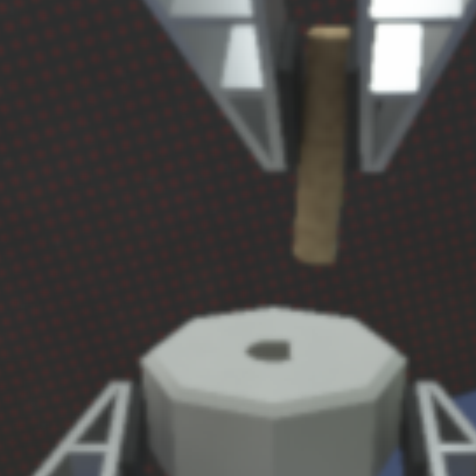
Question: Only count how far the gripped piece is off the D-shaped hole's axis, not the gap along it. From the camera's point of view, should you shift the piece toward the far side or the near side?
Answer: The near side
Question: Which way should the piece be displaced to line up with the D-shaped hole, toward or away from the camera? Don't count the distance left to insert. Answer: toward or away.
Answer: toward
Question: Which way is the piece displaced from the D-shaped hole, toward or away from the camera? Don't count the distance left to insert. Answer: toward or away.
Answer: away
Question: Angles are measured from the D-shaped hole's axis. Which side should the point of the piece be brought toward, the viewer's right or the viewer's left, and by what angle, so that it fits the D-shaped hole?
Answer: The viewer's right, 3°
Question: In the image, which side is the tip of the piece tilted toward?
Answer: Left
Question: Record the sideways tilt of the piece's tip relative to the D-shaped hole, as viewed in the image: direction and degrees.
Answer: Left, 3°
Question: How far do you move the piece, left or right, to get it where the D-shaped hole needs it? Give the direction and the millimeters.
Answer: 7.0 mm left
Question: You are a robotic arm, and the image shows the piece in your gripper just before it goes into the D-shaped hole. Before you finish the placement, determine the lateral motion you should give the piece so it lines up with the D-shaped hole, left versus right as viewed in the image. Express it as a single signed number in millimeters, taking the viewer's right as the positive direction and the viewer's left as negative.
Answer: -7.0 mm
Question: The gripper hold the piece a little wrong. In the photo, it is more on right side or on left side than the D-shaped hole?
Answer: Right side
